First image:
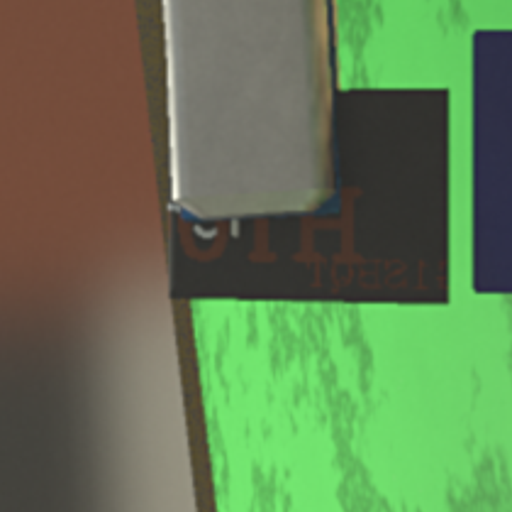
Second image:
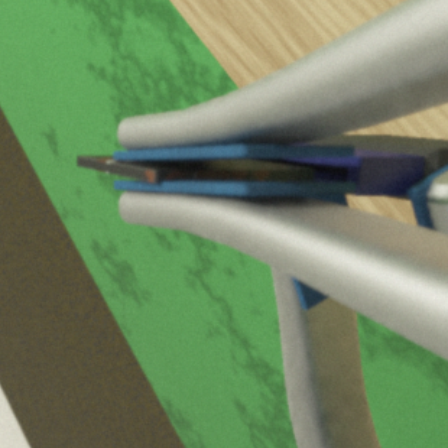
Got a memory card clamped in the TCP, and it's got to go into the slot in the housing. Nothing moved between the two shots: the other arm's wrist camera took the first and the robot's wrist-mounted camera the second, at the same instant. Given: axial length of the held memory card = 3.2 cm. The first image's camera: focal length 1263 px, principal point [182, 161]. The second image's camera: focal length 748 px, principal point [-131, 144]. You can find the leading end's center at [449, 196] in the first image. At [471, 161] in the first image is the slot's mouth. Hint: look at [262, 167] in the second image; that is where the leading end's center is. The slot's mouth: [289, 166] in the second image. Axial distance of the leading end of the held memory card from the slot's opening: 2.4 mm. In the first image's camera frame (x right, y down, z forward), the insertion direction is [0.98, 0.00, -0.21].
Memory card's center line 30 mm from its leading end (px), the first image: [186, 194]
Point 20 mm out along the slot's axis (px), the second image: [196, 167]

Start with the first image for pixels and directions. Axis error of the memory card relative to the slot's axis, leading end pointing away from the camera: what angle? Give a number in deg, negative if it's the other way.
0
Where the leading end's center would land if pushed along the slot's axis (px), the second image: [272, 166]
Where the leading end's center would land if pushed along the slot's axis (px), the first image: [471, 196]

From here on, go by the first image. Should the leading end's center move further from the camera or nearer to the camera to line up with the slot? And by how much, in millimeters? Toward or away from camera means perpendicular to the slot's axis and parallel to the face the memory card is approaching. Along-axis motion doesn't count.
0 mm

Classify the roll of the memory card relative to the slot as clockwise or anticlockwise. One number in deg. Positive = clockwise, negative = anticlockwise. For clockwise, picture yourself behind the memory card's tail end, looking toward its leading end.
0
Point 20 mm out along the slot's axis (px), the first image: [293, 161]
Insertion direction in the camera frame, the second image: [0.97, 0.00, 0.26]

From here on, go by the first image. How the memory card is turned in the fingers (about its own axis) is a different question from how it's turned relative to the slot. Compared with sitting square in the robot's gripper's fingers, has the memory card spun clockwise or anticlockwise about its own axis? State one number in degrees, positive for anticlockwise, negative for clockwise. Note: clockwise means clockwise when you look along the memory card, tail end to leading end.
-7
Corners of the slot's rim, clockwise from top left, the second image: [240, 152], [348, 167], [347, 183], [239, 166]
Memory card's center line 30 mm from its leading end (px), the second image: [121, 168]

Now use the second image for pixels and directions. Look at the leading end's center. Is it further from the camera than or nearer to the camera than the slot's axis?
Further

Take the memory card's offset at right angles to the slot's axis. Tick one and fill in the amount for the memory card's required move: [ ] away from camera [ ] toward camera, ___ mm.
Toward camera, 4 mm
